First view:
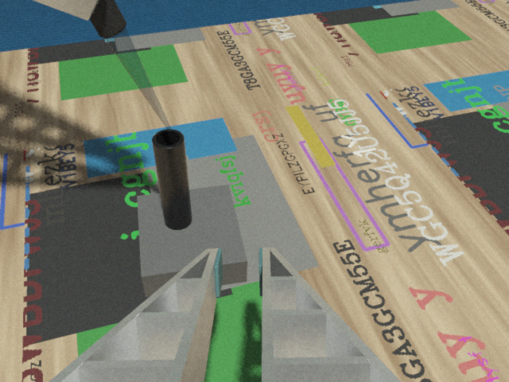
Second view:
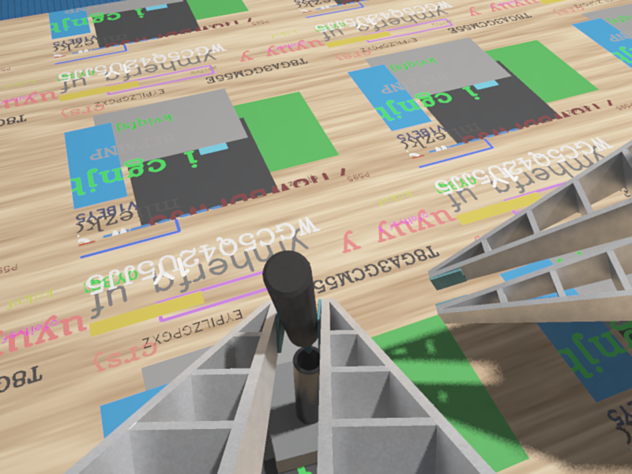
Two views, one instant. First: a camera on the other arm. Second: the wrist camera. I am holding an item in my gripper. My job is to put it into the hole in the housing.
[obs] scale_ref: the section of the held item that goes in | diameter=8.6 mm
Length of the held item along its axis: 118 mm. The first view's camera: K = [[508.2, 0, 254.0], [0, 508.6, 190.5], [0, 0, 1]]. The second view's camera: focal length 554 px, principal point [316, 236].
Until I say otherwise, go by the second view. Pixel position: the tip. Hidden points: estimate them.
[309, 351]
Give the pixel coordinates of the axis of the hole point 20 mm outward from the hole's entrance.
[308, 334]
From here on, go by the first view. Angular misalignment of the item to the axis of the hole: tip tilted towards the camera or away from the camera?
towards
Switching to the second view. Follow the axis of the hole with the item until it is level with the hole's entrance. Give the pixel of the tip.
[309, 356]
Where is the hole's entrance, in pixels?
[309, 359]
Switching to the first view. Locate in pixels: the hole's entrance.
[168, 138]
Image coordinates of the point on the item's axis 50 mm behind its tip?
[108, 22]
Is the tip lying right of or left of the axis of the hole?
right
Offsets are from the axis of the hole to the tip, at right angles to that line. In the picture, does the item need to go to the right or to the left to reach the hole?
It needs to go to the left.
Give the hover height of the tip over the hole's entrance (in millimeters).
4.3 mm
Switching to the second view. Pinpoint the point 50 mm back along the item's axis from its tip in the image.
[302, 329]
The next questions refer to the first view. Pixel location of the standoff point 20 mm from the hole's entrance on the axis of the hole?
[163, 98]
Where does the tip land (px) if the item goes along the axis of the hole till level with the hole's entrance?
[170, 138]
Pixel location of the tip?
[170, 130]
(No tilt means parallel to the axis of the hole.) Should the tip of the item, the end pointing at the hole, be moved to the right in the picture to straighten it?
No
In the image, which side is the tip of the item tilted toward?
Right
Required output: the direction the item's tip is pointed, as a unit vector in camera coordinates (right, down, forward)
[0.34, 0.71, 0.61]
